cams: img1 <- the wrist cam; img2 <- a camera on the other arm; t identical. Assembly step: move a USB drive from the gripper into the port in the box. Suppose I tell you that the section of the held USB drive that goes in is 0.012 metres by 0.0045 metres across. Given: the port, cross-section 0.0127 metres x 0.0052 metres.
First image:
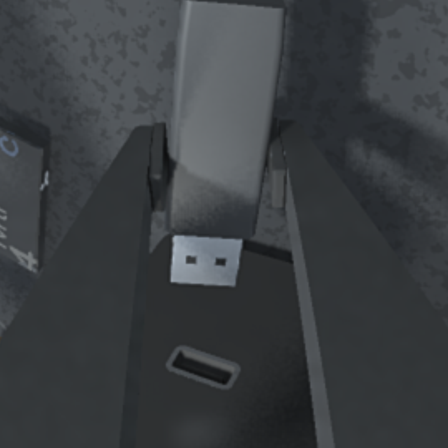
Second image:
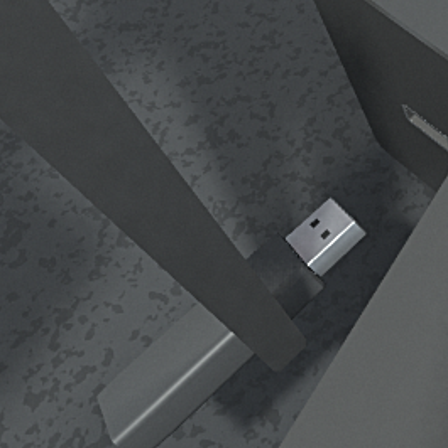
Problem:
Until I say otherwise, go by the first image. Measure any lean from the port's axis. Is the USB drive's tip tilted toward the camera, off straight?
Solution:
Yes.
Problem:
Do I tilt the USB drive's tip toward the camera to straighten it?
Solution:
No.
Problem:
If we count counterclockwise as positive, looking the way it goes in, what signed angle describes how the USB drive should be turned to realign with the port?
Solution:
-24°
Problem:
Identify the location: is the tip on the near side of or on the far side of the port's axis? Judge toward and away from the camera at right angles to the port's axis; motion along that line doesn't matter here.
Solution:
far side
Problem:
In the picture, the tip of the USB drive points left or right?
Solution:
left
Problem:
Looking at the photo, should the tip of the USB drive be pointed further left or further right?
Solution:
It should be pointed further right.
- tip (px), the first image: [203, 277]
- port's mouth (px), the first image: [203, 367]
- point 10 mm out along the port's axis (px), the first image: [203, 336]
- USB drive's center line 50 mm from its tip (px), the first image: [232, 15]
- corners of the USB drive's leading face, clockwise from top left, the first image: [171, 267], [234, 271], [235, 287], [170, 283]
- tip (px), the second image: [348, 214]
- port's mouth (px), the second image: [427, 129]
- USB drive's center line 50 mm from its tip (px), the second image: [133, 413]
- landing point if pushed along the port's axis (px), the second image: [433, 137]
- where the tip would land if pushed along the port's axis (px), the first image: [203, 357]
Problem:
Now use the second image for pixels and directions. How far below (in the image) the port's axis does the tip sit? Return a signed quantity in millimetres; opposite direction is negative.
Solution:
+2
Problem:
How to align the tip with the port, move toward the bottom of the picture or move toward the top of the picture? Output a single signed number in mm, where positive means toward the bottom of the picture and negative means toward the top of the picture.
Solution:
-2
